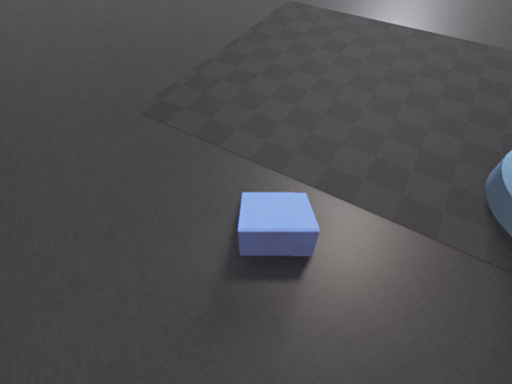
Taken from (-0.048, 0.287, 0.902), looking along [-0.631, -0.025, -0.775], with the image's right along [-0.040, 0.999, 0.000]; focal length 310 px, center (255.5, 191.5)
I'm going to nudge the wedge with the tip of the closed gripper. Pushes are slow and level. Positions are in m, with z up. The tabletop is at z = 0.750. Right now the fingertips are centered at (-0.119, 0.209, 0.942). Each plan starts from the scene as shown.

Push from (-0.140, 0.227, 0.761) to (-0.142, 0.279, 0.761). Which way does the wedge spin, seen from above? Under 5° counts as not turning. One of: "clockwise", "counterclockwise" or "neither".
neither

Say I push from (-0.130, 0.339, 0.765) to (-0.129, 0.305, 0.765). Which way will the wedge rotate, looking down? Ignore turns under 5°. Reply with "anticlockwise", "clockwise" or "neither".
clockwise

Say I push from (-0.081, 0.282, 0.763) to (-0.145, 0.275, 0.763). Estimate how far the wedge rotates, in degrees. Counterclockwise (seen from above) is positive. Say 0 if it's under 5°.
-45
